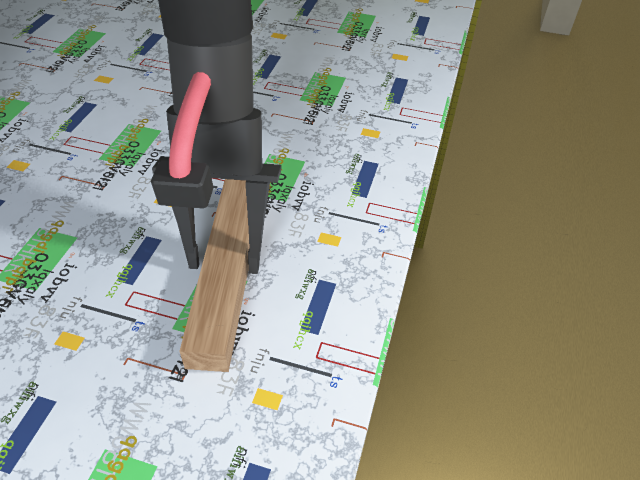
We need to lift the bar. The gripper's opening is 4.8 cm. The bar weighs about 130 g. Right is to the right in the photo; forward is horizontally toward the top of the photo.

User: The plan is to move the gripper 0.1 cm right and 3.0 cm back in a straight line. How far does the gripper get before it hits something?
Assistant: All the way
